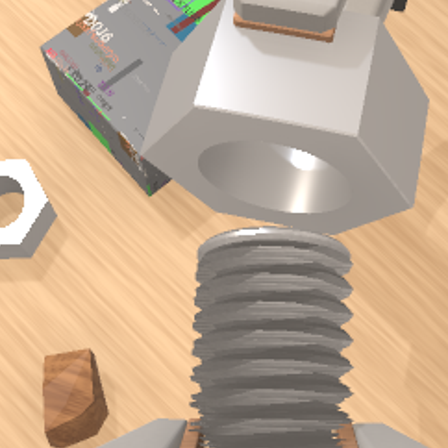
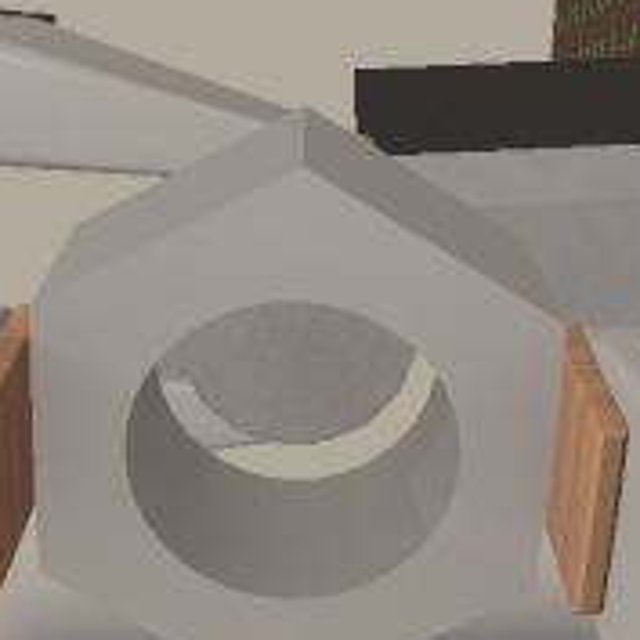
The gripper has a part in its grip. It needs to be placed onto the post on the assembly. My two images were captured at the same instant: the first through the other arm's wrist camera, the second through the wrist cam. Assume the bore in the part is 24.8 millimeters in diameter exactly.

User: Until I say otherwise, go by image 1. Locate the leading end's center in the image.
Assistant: (274,180)
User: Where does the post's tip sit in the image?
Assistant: (273,252)
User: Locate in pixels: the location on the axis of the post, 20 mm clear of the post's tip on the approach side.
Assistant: (276,135)
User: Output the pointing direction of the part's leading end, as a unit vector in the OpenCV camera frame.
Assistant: [-0.21, 0.95, -0.24]
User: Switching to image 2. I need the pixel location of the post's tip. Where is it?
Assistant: (296,330)
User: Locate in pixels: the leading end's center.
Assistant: (296,353)
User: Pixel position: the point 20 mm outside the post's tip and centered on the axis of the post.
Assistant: (296,375)
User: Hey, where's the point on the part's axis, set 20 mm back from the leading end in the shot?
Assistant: (292,456)
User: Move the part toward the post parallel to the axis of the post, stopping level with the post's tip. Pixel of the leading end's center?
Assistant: (296,329)
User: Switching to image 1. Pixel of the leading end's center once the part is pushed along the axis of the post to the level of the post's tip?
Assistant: (272,252)
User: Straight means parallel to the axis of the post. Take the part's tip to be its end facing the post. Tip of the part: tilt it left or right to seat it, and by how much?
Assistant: Right by 11°
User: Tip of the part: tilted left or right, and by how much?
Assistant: Left by 11°
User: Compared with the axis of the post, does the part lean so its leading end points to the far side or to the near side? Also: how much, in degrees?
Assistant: 0°
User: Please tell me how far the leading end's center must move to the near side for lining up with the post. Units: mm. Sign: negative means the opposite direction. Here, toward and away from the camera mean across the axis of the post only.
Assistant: 0.0
